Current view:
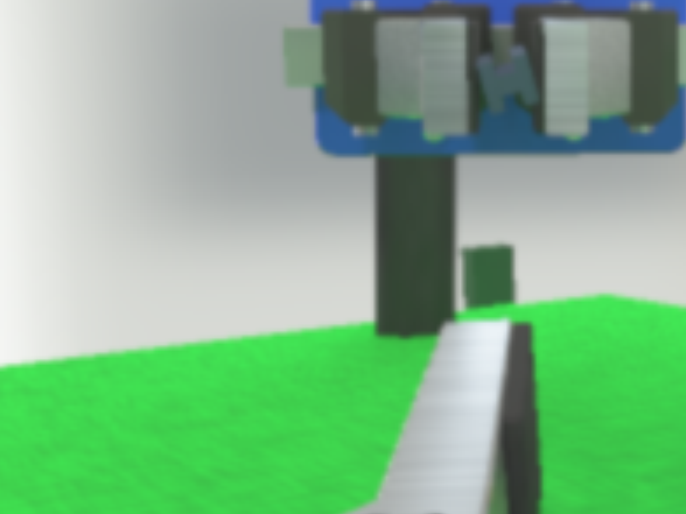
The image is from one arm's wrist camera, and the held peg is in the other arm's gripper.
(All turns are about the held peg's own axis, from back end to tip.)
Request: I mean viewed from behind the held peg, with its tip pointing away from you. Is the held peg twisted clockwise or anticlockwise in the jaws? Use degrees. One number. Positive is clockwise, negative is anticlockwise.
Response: 14
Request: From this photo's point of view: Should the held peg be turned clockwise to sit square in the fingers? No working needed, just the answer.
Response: Yes
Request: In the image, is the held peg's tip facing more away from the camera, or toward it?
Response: Toward
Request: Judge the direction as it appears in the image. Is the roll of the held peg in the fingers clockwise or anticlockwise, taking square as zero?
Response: Anticlockwise
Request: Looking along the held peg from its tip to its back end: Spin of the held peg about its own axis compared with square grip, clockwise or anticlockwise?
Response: Anticlockwise
